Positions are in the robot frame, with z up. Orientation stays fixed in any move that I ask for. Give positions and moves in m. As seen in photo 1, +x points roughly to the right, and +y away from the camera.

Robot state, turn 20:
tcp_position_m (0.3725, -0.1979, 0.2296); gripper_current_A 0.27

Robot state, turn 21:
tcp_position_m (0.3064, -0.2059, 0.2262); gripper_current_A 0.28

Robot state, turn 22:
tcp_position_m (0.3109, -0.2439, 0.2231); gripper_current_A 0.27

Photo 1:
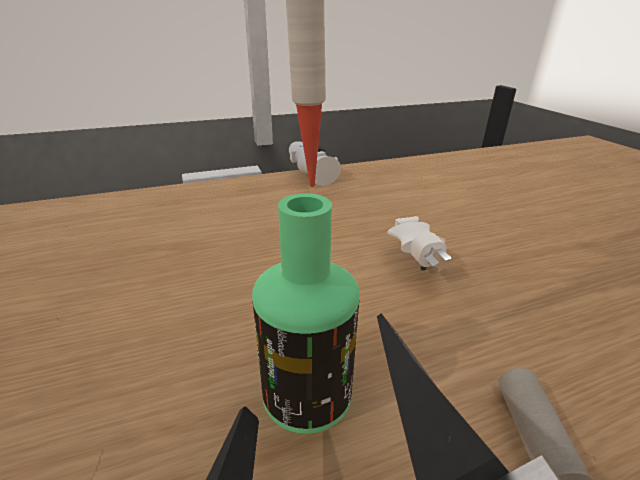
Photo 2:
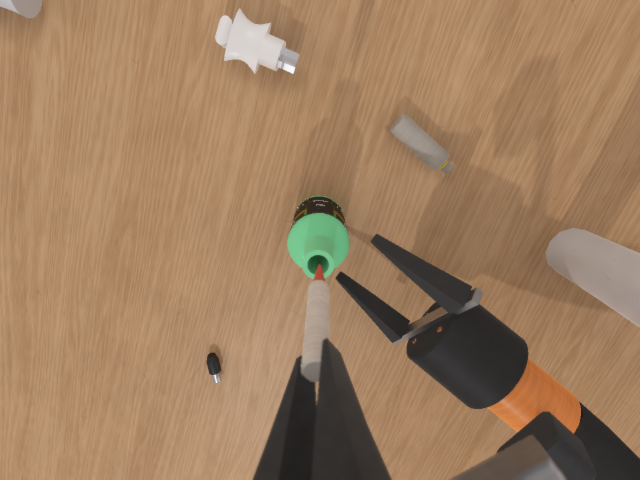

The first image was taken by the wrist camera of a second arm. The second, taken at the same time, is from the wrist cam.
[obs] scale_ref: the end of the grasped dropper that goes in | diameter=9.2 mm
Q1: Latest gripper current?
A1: 0.27 A
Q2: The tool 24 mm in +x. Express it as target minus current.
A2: (0.0240, 0.0000, 0.0000)
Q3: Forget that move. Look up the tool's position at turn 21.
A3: (0.3064, -0.2059, 0.2262)
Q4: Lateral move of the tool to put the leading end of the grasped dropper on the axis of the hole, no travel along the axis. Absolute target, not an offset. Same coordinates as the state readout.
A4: (0.3080, -0.2445, 0.2231)
